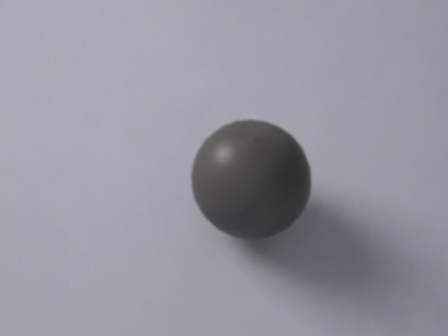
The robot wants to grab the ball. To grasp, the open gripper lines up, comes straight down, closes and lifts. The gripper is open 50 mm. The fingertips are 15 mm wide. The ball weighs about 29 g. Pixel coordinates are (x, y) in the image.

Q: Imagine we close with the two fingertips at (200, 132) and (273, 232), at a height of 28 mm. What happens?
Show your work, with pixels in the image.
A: Way in: clear.
The fingers overlap it by 18 mm from their tips.
Width at the pads: 43 mm
Once gripped, the pads press on it about 10° from head-on.
Weight: about 29 g
Center of mass: (250, 178), 8 mm horizontally from the middle of where it's gripped
The pads can hold that.
Answer: It's held firmly, and lifts cleanly.
